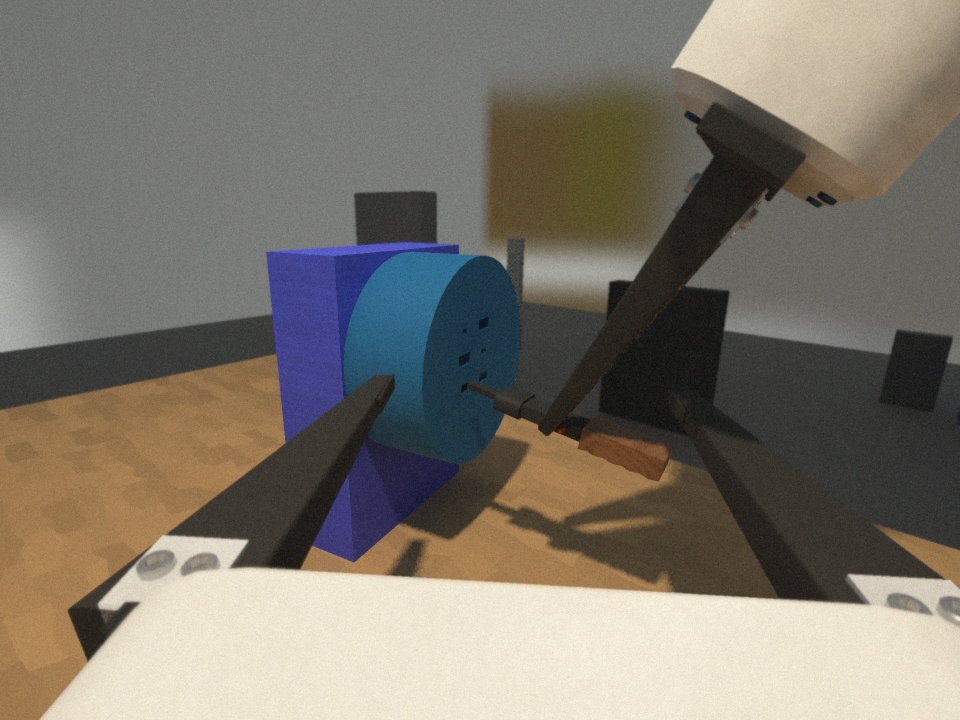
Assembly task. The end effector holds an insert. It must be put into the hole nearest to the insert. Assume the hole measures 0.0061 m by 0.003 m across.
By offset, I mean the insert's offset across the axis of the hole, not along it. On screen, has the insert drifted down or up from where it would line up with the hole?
Up
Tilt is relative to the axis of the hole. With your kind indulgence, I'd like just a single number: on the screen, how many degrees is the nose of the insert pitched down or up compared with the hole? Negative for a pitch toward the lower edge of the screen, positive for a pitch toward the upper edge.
+11°
